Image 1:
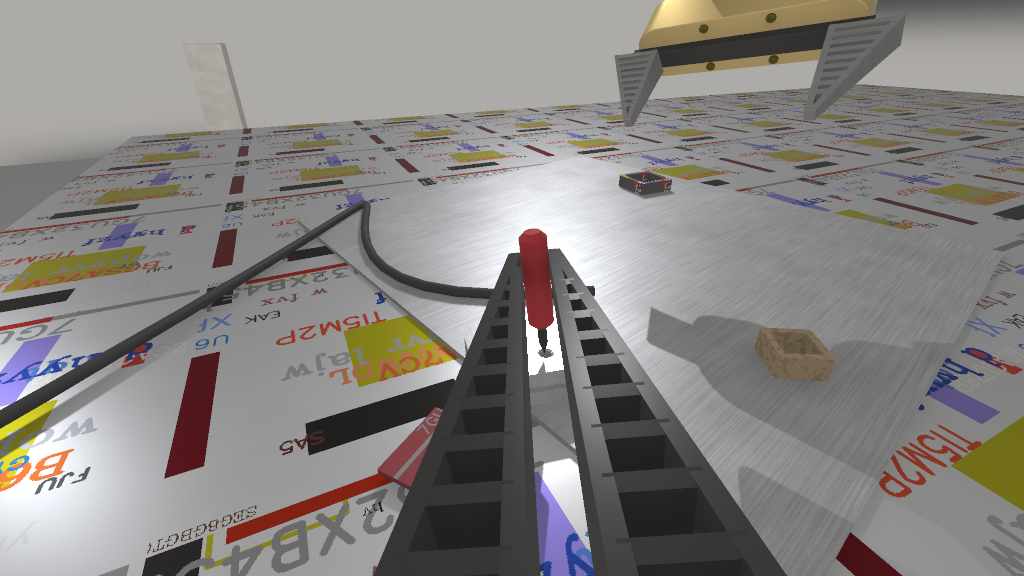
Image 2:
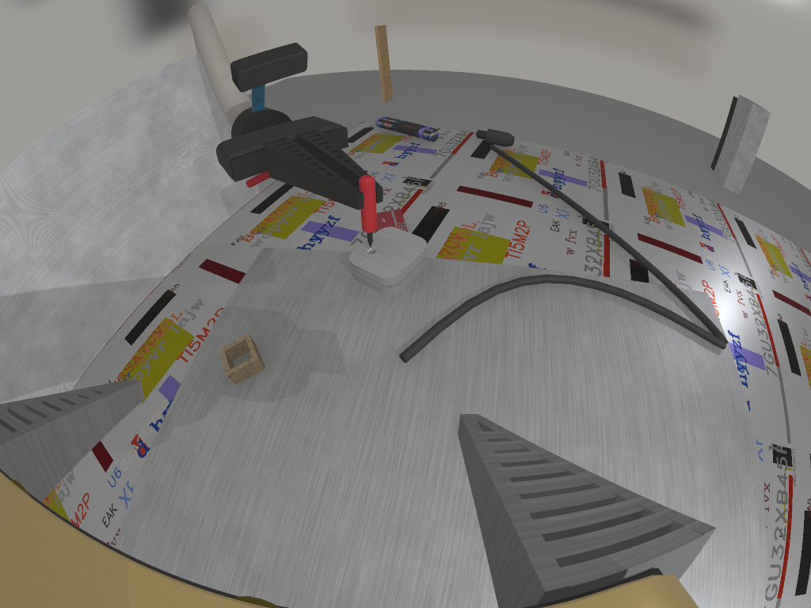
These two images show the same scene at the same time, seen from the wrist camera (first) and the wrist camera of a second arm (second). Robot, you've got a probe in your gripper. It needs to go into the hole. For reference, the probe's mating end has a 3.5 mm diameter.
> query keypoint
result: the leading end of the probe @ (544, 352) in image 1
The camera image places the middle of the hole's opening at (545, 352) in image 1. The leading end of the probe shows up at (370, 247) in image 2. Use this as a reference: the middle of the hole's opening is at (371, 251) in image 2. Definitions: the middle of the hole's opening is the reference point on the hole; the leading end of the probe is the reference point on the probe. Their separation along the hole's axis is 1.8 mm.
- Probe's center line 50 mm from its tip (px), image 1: (532, 233)
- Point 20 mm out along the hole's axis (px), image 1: (547, 309)
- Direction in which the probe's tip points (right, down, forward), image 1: [0.12, 0.87, 0.47]
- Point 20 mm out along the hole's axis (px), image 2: (367, 226)
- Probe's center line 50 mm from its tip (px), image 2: (366, 177)
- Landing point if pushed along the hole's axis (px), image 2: (370, 249)
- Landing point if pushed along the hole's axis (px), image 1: (544, 356)
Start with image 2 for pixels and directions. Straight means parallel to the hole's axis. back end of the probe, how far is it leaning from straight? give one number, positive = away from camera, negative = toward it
+3.3°
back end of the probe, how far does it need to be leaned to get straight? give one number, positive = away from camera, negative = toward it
-3.3°
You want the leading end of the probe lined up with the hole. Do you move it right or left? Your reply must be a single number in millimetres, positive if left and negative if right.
0
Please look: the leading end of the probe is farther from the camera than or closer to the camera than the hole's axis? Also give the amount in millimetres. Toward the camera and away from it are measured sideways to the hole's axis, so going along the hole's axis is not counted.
Farther, 2 mm
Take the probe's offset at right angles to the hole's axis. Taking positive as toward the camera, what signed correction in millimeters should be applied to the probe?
+2 mm
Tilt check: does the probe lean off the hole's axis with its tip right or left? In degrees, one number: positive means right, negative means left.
-5.7
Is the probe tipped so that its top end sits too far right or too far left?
right
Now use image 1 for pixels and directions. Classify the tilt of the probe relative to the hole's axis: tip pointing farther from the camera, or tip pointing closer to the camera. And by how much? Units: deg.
Farther, 0.9°
